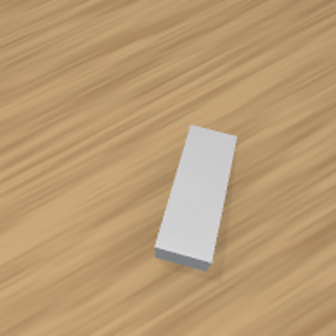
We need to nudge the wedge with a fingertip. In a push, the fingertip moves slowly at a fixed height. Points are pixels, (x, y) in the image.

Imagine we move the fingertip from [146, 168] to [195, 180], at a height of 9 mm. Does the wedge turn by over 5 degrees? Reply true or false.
true
